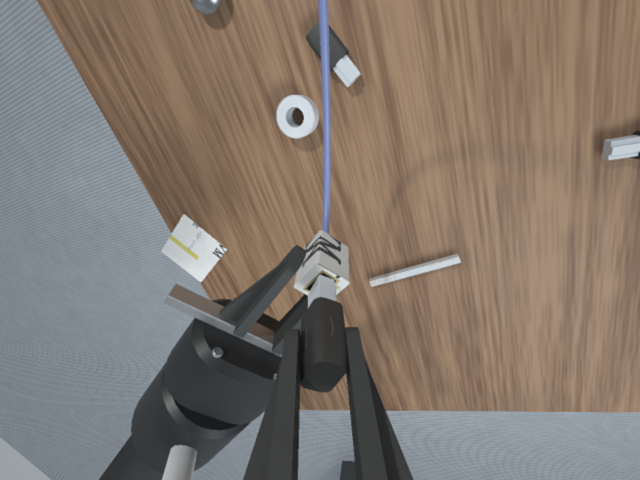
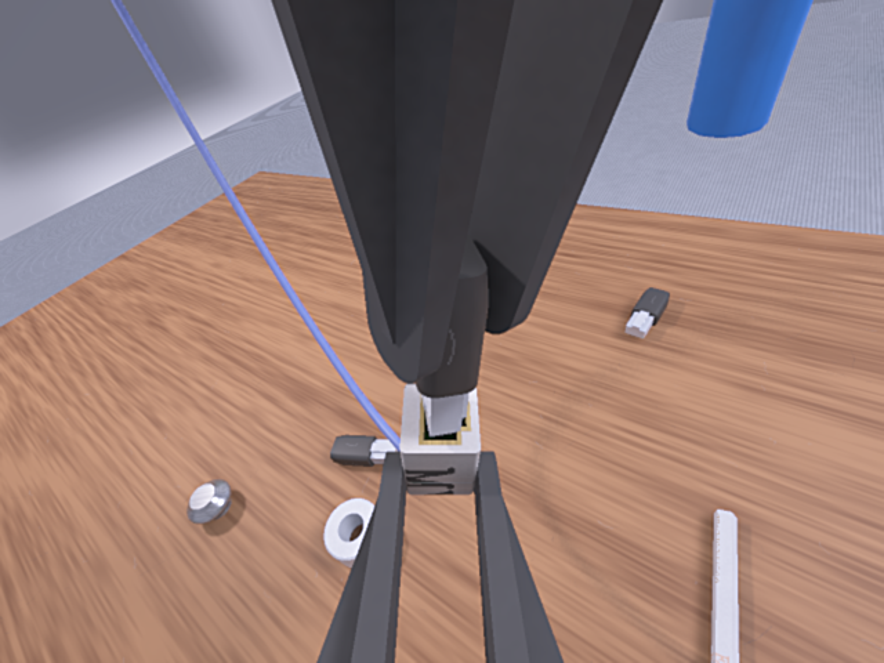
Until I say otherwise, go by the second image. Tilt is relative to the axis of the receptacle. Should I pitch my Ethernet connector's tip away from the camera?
Yes.
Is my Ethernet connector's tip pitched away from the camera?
No.
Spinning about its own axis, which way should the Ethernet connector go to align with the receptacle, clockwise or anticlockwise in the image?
It should go clockwise.
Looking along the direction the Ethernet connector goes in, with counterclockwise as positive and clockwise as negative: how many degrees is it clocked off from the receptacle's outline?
12.0°
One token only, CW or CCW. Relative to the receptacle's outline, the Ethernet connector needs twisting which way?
CW
